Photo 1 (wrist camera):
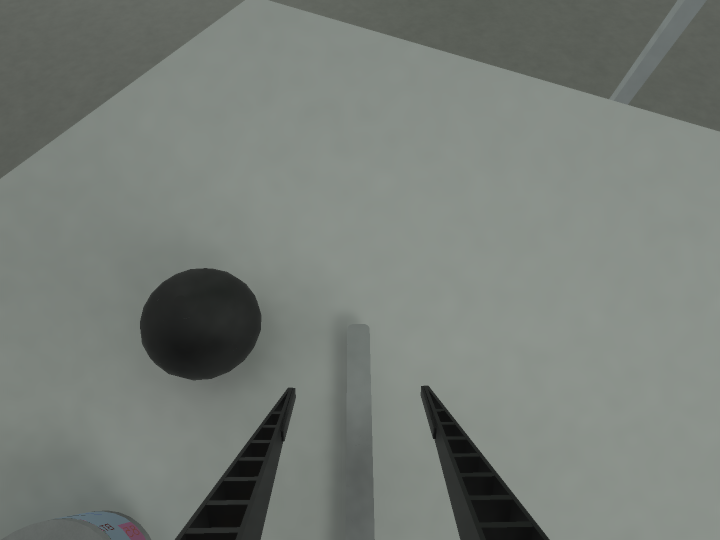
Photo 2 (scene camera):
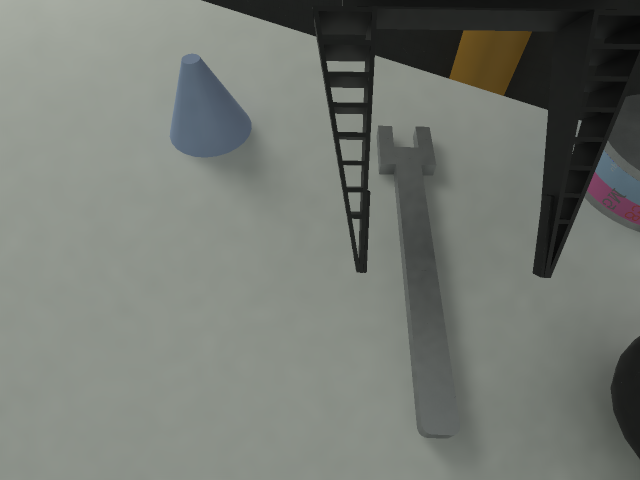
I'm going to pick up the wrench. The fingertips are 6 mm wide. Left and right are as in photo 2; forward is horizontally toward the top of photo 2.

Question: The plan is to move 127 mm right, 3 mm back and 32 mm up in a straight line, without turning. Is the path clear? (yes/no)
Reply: yes
